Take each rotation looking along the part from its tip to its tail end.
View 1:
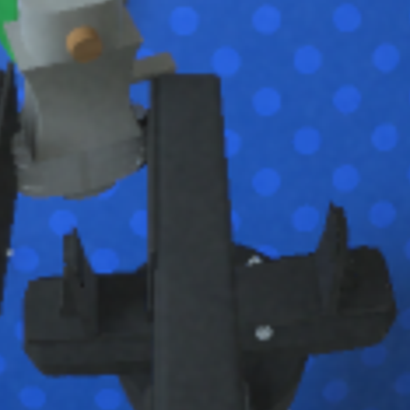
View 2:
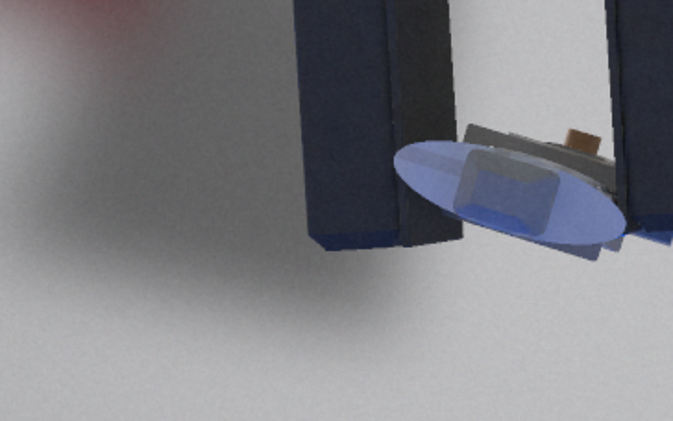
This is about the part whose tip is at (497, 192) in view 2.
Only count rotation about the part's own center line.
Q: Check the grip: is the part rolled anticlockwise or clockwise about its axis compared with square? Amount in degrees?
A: Clockwise, 20.5°
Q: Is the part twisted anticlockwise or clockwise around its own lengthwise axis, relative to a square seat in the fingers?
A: Clockwise
